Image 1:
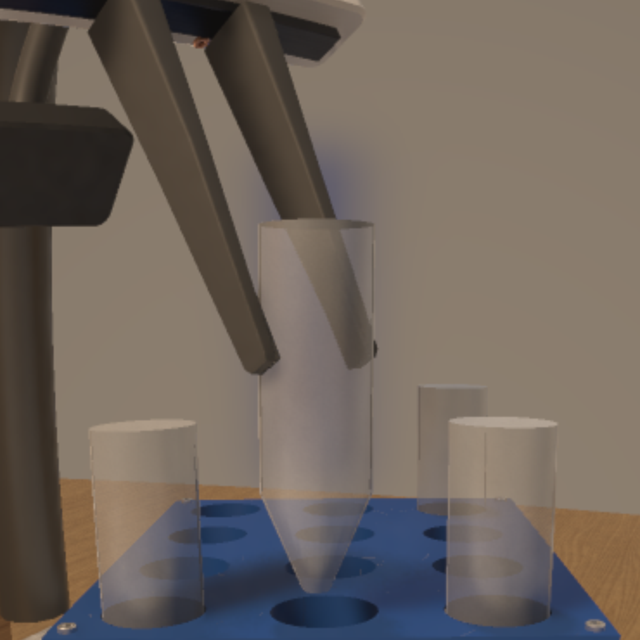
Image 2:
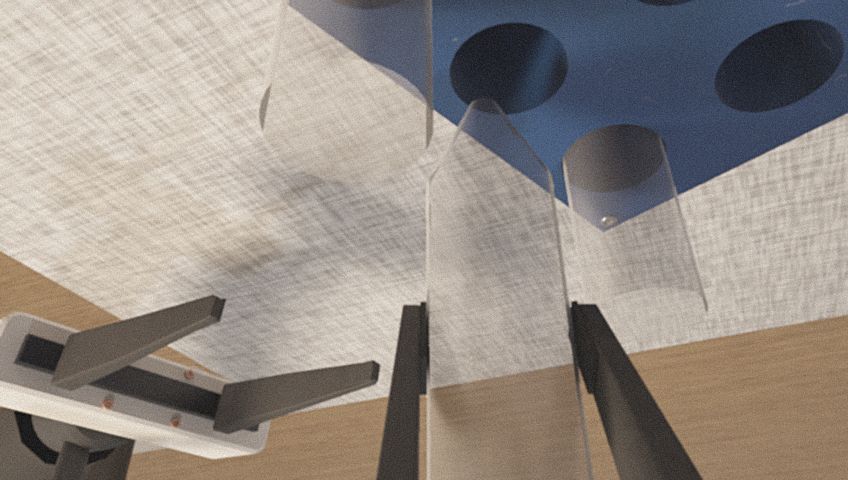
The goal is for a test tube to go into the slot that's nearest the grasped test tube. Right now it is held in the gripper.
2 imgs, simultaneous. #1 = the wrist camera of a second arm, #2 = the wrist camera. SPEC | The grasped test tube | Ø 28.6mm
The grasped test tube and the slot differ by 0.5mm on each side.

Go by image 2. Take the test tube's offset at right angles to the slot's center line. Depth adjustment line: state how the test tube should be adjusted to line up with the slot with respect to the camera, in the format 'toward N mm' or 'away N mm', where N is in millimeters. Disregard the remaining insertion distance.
toward 3.3 mm
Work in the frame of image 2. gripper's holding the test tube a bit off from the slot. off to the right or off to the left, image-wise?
to the left
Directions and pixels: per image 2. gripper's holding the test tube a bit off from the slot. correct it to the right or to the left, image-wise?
to the right
